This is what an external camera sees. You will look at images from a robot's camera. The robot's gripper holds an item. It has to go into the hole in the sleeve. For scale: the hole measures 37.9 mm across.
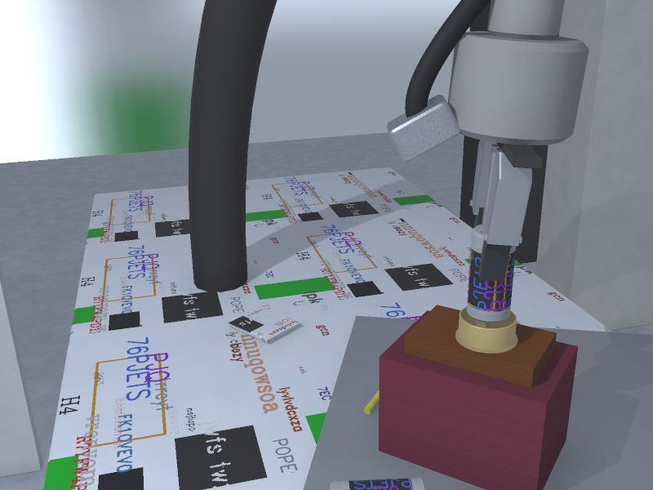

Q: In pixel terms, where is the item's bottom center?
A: [488, 314]
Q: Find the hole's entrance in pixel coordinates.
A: [487, 315]
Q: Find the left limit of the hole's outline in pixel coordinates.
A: [461, 313]
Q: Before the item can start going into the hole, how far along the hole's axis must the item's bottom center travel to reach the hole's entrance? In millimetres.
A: 1.3 mm
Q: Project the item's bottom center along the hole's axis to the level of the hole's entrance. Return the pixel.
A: [488, 315]
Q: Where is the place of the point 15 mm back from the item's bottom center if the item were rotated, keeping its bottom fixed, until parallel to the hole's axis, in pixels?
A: [489, 295]
